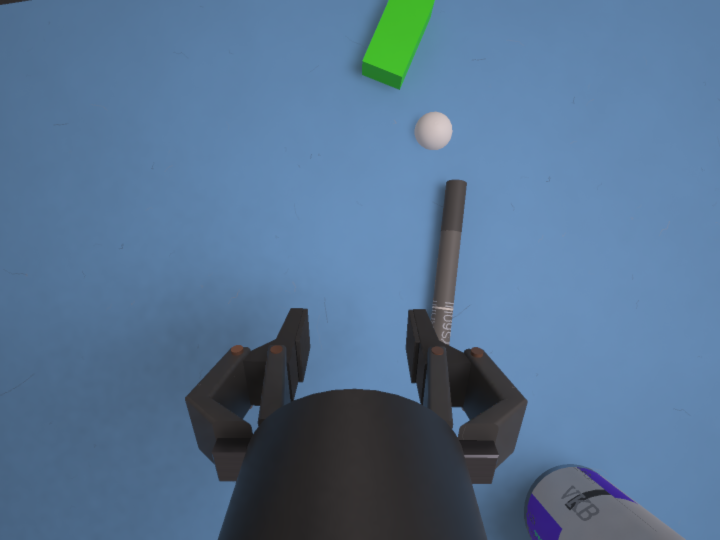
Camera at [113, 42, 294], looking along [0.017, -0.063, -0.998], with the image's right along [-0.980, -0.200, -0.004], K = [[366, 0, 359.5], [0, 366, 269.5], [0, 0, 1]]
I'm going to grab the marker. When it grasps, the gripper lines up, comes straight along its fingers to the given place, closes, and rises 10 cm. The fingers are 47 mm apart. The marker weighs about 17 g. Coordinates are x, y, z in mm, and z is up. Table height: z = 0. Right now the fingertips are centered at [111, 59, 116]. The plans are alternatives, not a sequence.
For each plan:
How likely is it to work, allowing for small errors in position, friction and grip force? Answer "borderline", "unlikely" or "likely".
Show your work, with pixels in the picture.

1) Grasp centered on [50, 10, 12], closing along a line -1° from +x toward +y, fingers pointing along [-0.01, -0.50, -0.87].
Open fingertips: [419, 263] and [479, 276]
Their height above the table: 12 mm
Way in: clear.
The fingers overlap it by 11 mm from their tips.
Width at the pads: 16 mm
Once gripped, the pads press on it about 10° from head-on.
Weight: about 17 g
Center of mass: [446, 269]
The pads can hold that.
Answer: likely

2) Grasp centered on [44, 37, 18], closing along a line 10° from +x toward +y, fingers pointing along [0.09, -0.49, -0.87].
Open fingertips: [421, 305] and [483, 306]
Their height above the table: 18 mm
Way in: clear.
The fingers overlap it by 4 mm from their tips.
They meet a corner or a slope.
That's too steep for friction to hold.
Answer: unlikely
